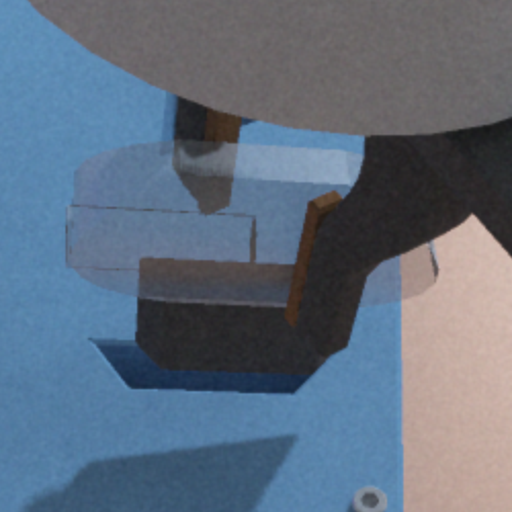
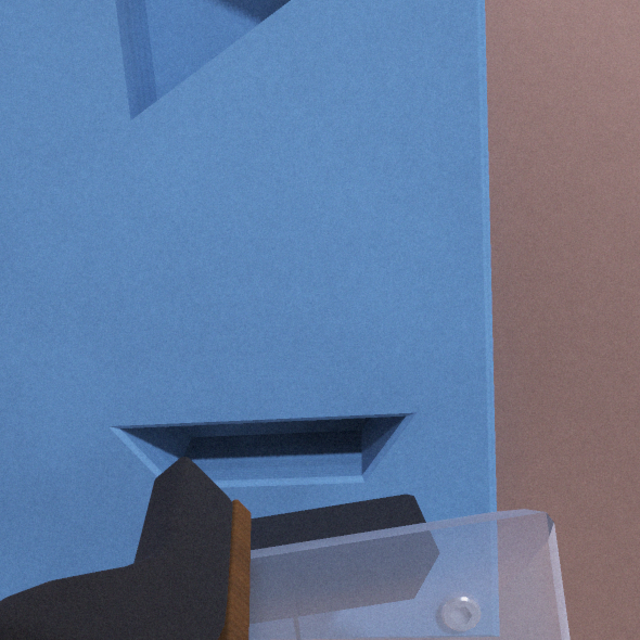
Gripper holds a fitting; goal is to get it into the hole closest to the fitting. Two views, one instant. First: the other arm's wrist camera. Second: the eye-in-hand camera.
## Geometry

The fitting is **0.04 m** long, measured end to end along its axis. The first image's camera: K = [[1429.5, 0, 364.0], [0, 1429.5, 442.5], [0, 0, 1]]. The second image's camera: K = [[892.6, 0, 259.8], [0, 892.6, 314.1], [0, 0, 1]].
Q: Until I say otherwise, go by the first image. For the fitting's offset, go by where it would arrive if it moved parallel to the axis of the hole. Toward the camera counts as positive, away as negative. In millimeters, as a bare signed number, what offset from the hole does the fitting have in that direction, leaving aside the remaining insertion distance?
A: 6

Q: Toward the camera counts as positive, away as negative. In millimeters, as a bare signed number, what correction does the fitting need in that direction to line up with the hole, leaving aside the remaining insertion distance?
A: -6

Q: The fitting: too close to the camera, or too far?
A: Too close

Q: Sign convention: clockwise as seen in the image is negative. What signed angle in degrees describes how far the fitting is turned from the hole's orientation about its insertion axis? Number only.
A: 5

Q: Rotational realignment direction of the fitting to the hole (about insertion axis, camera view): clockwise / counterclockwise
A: clockwise

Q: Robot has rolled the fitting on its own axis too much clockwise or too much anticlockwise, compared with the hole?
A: anticlockwise

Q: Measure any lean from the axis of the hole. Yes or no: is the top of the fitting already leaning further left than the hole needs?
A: no

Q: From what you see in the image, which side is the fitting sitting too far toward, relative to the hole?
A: The right

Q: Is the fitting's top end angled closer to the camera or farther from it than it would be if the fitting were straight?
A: It's angled farther from the camera.
